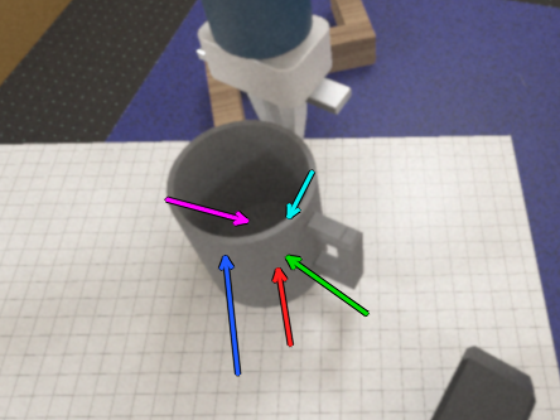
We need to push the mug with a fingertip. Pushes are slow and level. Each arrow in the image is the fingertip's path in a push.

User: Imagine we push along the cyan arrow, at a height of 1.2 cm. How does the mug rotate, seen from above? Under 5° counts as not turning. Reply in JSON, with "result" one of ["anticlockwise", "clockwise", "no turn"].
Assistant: {"result": "no turn"}
